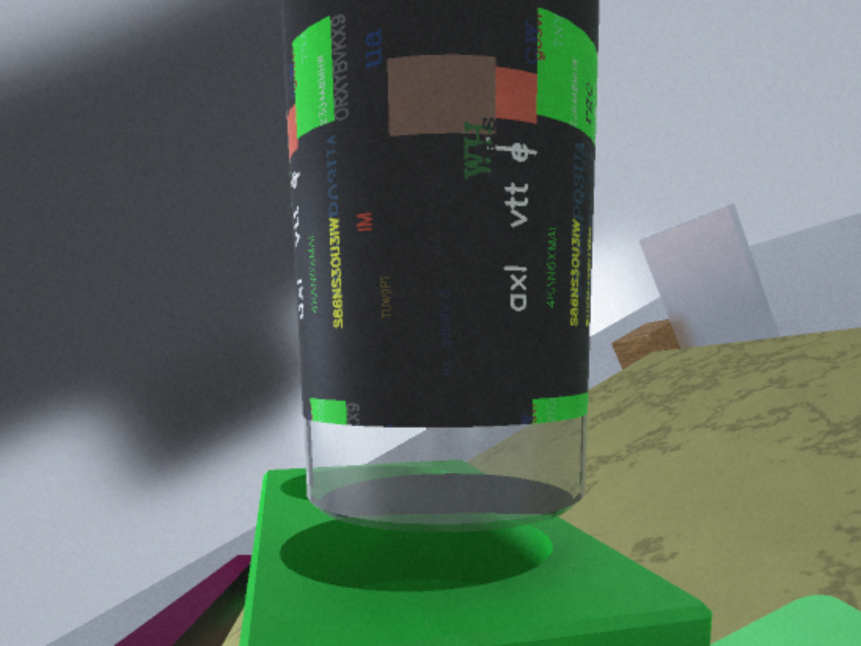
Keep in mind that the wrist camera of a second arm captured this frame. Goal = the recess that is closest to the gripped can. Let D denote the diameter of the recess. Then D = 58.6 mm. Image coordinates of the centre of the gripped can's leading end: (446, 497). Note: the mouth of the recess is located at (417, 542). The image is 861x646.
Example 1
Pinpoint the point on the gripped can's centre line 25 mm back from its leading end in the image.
(444, 376)
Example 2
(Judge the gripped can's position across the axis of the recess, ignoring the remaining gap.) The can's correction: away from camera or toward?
Away from the camera.
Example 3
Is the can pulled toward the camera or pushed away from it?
pulled
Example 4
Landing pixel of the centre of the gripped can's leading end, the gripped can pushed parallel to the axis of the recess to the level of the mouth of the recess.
(446, 547)
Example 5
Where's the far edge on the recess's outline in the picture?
(418, 509)
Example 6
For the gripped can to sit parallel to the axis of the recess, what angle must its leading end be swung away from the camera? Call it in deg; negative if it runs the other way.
0
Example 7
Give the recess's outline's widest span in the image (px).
272
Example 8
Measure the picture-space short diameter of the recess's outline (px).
81
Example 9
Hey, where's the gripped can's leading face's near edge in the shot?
(450, 532)
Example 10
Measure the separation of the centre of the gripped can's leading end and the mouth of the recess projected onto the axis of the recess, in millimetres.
11
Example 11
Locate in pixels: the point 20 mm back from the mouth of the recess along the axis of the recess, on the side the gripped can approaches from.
(415, 451)
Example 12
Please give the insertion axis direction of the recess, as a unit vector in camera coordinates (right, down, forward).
[0.01, 0.98, 0.18]
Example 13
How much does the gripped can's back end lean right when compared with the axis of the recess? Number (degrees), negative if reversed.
0
